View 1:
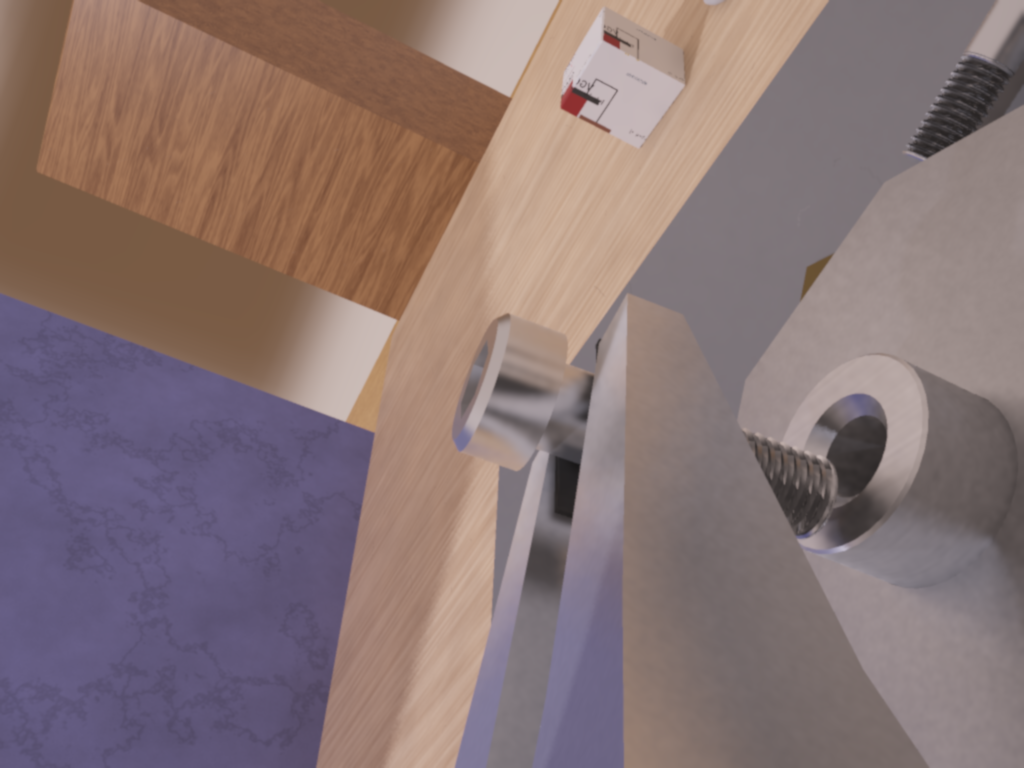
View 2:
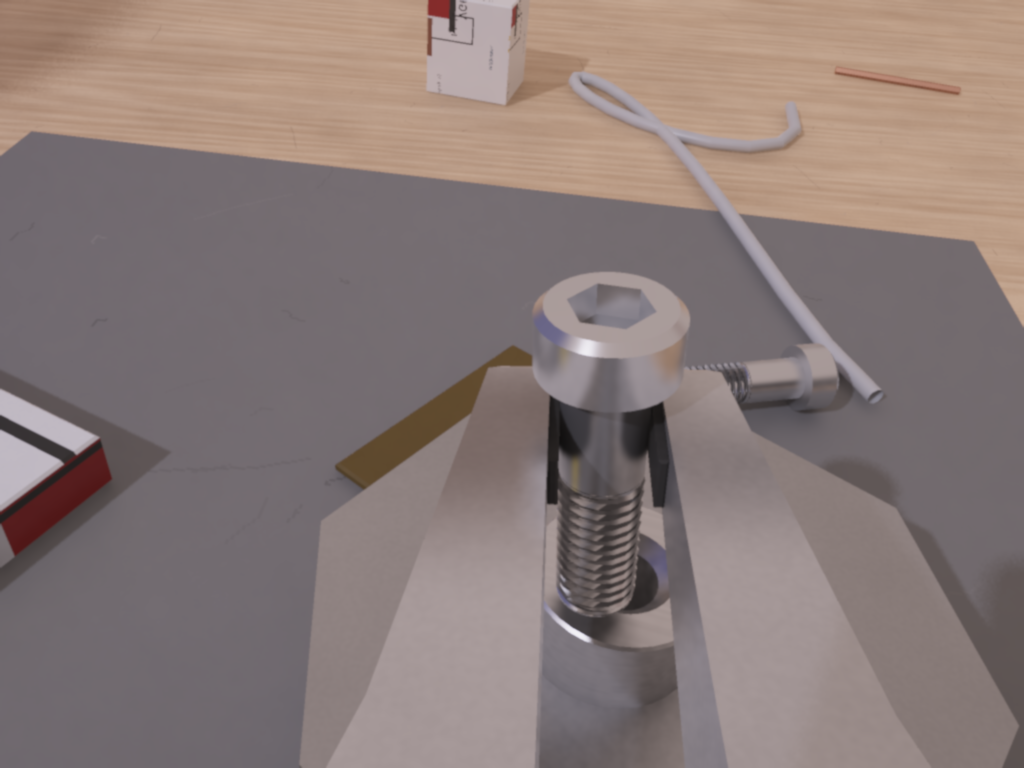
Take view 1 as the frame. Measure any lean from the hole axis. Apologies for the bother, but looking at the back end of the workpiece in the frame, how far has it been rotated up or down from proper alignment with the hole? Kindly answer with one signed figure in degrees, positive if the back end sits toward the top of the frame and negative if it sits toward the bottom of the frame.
-3°
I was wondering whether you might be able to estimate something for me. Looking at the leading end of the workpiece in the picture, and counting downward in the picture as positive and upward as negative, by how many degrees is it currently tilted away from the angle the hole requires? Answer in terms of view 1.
-3°
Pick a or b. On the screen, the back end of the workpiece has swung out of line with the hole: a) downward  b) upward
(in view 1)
a
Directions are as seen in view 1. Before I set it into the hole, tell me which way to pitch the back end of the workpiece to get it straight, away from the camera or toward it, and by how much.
Toward the camera by 6°
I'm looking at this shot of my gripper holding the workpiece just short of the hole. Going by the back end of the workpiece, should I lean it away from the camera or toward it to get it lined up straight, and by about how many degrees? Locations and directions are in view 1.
Toward the camera, 6°
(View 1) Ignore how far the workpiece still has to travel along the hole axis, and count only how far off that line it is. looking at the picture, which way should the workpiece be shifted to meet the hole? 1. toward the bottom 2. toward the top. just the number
2
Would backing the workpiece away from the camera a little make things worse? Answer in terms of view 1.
No
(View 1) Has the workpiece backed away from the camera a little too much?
No
